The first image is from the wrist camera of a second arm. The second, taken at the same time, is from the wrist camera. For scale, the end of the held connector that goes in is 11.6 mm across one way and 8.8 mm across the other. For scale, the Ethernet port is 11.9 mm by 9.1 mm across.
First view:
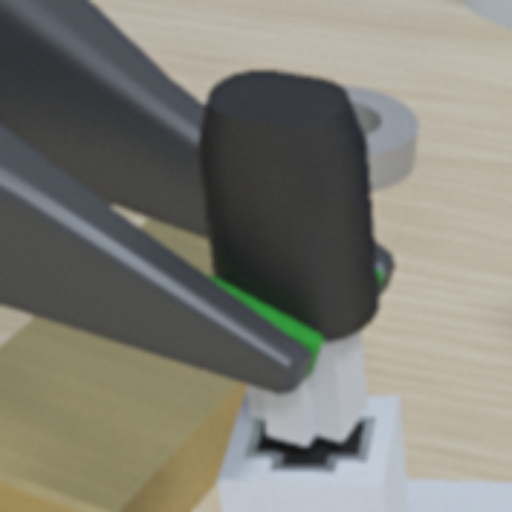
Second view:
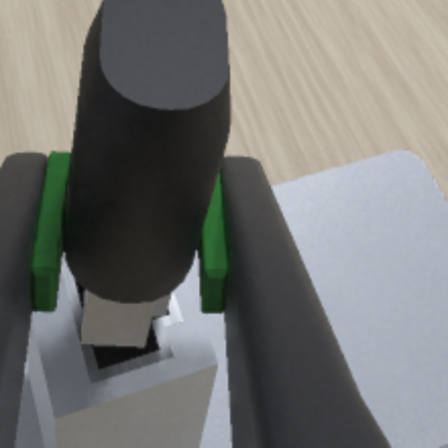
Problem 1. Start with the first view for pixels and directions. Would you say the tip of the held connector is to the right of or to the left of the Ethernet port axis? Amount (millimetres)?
0.1 mm right
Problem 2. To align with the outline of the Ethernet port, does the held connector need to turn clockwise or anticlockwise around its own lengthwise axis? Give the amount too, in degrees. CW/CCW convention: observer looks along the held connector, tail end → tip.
18° anticlockwise
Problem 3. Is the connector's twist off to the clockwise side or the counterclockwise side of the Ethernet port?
clockwise
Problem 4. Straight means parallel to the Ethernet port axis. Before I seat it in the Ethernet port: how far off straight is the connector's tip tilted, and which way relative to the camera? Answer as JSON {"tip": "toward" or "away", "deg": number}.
{"tip": "away", "deg": 5}
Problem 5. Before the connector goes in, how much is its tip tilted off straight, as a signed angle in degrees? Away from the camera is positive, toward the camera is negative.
+5°
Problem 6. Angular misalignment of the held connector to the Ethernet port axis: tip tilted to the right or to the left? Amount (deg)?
0°
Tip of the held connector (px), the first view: [308, 413]
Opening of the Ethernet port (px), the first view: [310, 437]
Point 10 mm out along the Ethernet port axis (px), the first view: [302, 362]
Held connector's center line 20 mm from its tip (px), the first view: [294, 268]
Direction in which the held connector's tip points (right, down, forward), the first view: [0.14, 0.88, 0.46]
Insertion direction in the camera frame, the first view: [0.14, 0.92, 0.38]
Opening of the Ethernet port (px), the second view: [114, 307]
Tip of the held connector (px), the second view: [114, 293]
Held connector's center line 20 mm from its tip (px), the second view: [135, 187]
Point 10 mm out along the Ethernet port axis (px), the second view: [116, 264]
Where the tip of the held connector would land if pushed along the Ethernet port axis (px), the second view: [114, 306]
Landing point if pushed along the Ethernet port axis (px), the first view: [311, 437]
